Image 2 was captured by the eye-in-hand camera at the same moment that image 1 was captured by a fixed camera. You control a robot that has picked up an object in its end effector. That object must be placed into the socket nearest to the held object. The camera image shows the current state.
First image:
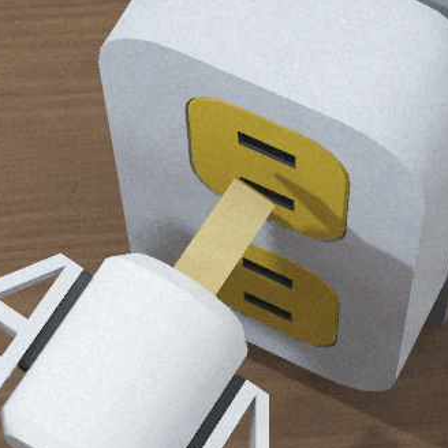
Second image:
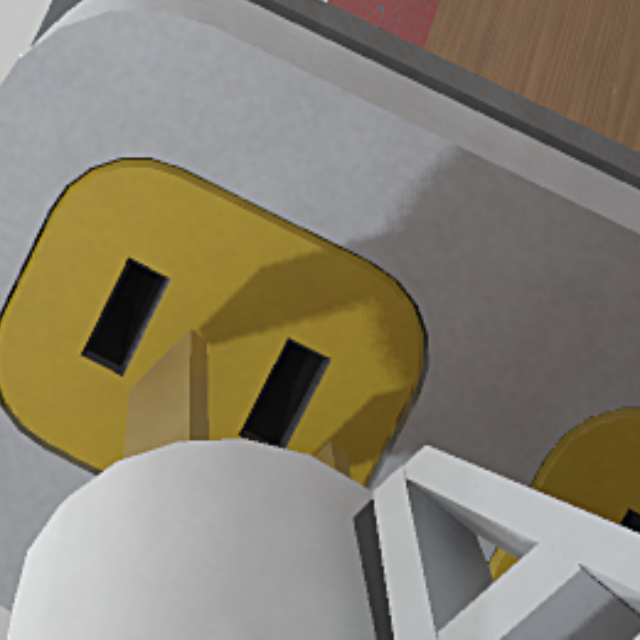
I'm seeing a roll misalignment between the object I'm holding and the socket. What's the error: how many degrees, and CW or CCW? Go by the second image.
16° CW

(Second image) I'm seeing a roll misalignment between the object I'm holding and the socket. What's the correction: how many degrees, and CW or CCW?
16° CCW

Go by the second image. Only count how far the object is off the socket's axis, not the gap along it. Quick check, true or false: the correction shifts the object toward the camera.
True

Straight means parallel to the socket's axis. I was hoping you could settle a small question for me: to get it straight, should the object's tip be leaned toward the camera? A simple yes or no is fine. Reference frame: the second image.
No

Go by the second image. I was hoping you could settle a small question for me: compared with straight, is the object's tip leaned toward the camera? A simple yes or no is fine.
Yes

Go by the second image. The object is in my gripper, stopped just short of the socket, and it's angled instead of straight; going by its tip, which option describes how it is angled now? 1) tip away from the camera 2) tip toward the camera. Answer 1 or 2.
2

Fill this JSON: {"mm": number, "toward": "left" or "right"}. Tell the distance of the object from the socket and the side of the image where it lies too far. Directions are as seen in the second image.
{"mm": 2.5, "toward": "right"}

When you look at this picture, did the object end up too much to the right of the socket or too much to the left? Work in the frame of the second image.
right

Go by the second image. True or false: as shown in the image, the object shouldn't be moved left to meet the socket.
False

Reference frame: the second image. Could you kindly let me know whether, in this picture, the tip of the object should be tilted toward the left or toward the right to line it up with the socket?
The tip should be tilted toward the right.

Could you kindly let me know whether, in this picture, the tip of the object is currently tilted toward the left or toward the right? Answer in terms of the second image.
The tip is tilted toward the left.
